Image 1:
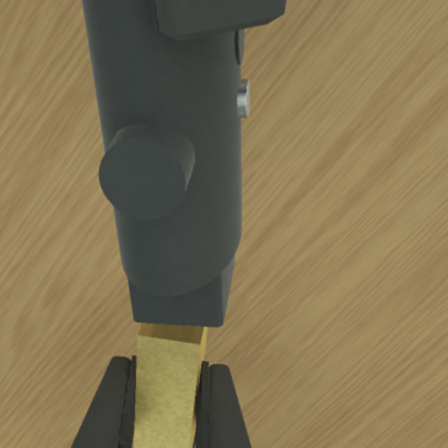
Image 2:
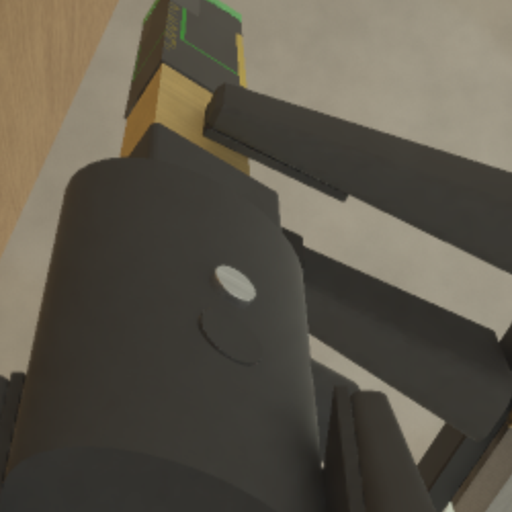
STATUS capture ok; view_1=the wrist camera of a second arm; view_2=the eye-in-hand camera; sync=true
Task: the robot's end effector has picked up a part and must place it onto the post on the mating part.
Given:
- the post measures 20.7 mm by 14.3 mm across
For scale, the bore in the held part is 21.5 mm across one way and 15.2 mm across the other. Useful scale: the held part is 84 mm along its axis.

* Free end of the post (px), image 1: [176, 313]
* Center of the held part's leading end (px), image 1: [186, 289]
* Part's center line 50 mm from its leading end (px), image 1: [169, 67]
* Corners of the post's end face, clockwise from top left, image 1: [154, 285], [211, 293], [200, 344], [137, 335]
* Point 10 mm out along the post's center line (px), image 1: [178, 278]
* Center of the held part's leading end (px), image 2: [187, 199]
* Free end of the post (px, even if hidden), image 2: [181, 192]
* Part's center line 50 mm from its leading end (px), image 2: [180, 375]
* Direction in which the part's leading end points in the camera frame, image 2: [0.02, -0.57, 0.82]
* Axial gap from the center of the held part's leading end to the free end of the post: 7.3 mm
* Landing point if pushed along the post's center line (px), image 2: [188, 184]
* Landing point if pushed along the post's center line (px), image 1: [184, 315]
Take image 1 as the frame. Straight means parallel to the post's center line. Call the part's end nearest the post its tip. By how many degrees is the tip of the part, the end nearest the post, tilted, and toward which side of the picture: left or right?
7° to the right
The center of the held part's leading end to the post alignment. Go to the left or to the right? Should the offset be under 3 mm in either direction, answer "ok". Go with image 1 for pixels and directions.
ok
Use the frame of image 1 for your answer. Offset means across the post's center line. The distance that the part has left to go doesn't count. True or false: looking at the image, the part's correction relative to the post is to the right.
False
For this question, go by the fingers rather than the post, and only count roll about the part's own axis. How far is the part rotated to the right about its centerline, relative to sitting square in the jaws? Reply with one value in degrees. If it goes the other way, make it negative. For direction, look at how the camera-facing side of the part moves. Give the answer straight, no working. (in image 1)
-31
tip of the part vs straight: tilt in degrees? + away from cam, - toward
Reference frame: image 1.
+3°
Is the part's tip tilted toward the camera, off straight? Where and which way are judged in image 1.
No.
